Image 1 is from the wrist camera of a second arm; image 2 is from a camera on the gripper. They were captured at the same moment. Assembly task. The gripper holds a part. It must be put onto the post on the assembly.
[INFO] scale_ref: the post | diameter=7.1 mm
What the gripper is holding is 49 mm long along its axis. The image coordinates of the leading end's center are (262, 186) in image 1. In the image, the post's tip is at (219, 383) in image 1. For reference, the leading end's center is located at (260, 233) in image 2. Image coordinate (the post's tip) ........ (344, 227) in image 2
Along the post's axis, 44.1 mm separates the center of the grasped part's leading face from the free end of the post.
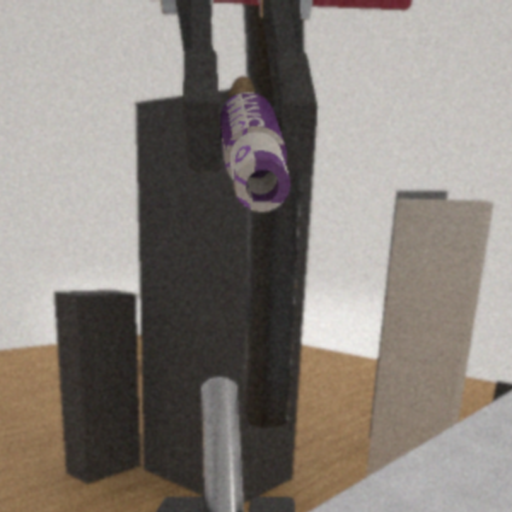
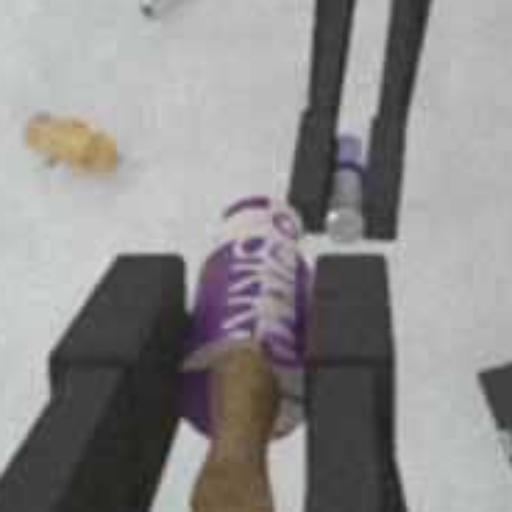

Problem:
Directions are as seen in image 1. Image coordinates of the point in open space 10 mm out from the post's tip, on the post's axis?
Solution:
(217, 340)
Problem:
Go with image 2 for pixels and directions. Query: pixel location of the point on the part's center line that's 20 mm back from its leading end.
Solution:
(252, 318)
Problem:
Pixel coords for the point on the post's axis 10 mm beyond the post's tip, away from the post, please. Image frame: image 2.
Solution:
(344, 238)
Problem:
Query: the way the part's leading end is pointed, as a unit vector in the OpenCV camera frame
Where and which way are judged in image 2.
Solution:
[-0.04, -0.39, 0.92]
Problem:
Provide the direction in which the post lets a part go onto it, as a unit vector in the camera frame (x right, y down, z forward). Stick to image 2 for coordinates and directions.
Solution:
[0.01, -0.07, 1.00]
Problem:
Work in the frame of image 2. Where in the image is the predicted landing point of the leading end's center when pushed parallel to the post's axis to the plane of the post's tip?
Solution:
(283, 187)
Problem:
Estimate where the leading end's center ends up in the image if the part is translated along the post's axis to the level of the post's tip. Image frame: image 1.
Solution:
(278, 363)
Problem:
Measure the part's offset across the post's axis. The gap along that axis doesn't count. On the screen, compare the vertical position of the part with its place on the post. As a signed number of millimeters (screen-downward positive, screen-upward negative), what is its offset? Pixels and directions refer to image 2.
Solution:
-7.8 mm
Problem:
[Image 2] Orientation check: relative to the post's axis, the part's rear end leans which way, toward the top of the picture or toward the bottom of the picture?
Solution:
down
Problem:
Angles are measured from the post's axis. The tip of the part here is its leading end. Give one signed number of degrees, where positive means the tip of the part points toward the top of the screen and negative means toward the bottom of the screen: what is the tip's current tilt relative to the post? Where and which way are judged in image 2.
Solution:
19
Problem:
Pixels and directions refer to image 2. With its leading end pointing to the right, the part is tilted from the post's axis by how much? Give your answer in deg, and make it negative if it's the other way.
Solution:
-2
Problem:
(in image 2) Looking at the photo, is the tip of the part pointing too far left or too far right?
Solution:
It's pointing too far left.
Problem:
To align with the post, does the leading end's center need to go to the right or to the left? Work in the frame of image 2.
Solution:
right
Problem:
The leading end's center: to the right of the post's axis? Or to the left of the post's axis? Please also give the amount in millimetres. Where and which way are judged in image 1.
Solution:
11.9 mm right
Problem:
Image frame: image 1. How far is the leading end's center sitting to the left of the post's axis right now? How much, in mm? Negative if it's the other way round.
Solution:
-11.9
